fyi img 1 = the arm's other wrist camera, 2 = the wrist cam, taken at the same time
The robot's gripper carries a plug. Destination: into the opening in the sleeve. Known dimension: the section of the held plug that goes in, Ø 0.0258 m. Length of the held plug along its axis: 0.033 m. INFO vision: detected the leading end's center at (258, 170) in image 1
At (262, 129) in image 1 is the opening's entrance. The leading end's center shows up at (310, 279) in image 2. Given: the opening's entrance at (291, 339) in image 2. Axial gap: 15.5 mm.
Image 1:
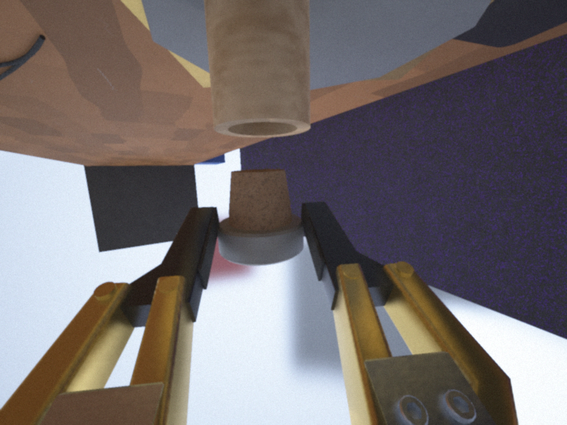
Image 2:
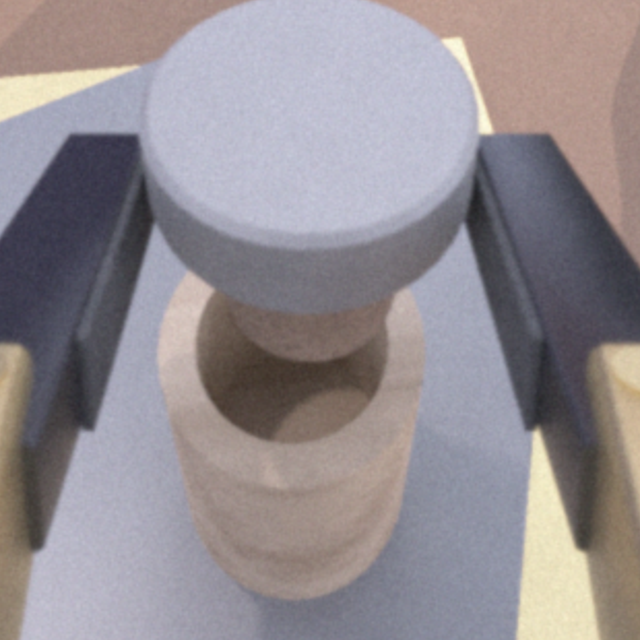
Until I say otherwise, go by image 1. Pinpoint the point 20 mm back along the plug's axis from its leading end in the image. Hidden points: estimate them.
(260, 218)

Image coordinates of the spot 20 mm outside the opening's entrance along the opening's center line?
(265, 181)

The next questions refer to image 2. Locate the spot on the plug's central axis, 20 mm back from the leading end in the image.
(309, 175)

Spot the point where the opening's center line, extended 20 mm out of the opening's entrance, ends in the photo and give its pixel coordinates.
(289, 260)

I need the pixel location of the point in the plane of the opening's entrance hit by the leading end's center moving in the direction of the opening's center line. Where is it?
(310, 338)

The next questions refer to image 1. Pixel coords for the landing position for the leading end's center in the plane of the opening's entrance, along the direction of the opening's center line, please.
(256, 129)

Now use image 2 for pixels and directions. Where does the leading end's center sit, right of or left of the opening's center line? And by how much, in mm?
3 mm right

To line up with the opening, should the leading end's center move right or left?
left

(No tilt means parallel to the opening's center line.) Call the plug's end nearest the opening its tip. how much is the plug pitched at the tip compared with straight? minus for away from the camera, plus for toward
+4°

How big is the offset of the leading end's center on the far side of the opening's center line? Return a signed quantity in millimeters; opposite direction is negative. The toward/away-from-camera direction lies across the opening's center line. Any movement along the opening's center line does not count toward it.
0
